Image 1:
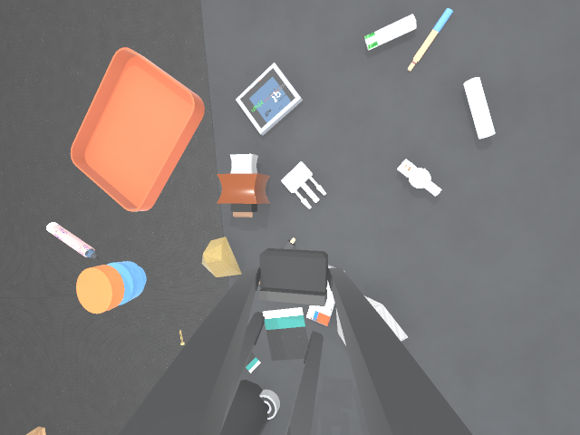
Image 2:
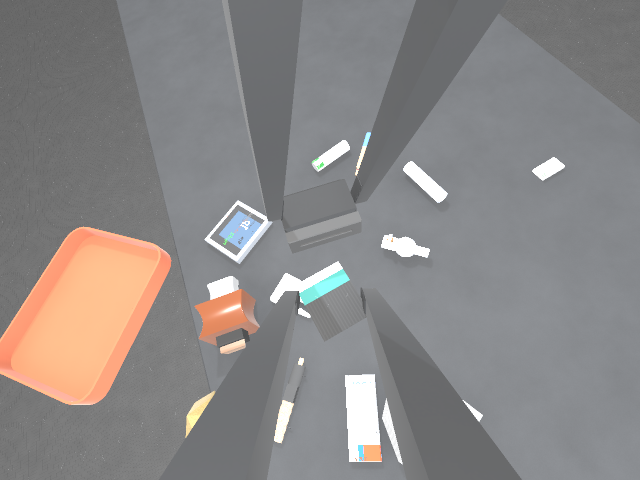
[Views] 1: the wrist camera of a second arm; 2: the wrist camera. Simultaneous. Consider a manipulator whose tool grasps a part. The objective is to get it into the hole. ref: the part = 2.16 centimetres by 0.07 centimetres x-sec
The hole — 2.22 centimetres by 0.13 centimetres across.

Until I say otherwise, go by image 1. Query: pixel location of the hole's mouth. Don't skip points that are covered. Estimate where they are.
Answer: [293, 300]
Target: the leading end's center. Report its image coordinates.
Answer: [282, 309]
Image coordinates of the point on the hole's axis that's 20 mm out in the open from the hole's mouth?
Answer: [292, 340]
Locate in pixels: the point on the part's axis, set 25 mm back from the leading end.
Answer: [290, 355]
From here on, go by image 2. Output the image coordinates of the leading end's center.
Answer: [316, 273]
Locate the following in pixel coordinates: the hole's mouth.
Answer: [326, 237]
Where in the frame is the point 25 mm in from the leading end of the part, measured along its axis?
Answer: [345, 323]
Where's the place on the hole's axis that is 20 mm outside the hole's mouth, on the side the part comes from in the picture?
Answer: [341, 281]
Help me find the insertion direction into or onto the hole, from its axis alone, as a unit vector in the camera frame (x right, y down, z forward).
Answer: [-0.28, -0.85, 0.45]
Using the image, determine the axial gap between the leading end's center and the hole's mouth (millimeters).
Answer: 9.4 mm
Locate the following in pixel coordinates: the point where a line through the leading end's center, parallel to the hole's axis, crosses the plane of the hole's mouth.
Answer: [310, 254]
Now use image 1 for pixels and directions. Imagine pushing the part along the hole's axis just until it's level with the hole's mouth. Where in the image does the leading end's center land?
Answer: [282, 291]
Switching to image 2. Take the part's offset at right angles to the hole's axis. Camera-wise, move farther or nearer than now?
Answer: Nearer
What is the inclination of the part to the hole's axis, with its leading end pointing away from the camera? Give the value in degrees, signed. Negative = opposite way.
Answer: 1
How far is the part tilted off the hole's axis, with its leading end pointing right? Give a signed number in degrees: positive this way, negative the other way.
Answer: -12
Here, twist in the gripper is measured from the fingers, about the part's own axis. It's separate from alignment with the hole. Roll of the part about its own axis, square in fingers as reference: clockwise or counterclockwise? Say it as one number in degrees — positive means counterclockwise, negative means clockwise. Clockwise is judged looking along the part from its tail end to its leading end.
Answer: 6
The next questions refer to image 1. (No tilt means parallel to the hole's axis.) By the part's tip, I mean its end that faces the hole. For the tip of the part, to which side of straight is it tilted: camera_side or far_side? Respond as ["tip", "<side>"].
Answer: ["tip", "far_side"]
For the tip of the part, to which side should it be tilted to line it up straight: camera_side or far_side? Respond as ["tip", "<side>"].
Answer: ["tip", "camera_side"]
